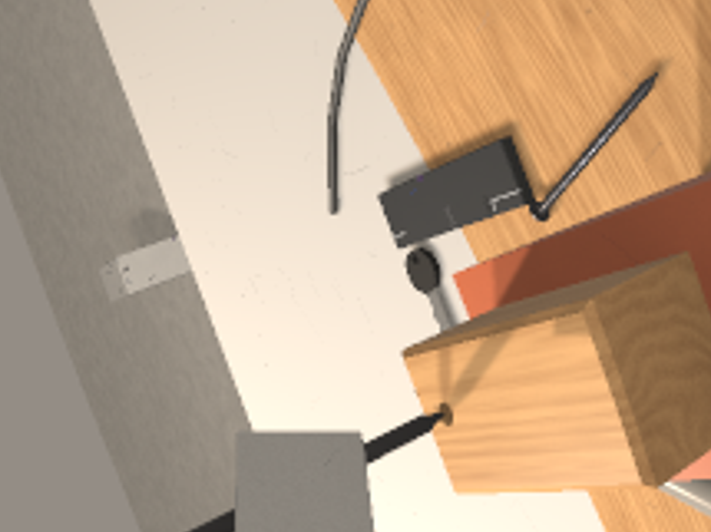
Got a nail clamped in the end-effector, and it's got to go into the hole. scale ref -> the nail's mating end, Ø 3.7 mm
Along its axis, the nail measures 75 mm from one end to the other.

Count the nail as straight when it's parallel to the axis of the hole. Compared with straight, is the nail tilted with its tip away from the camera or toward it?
It's tilted with its tip away from the camera.

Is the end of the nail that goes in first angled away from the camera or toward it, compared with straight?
away
